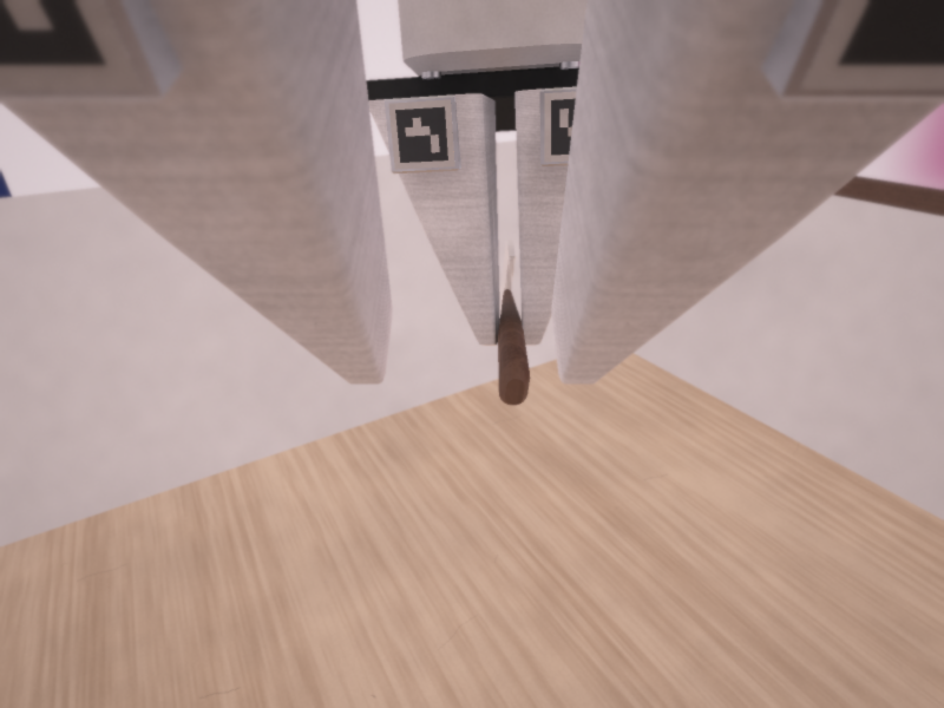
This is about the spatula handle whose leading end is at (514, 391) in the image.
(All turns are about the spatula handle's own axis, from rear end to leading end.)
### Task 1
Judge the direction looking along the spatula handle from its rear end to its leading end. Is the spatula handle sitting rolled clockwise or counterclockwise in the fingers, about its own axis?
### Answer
counterclockwise

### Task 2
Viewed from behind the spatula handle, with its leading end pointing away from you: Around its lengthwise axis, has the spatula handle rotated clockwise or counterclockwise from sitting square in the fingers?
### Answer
counterclockwise

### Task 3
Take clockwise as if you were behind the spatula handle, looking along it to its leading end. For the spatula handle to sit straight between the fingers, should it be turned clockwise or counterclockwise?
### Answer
clockwise
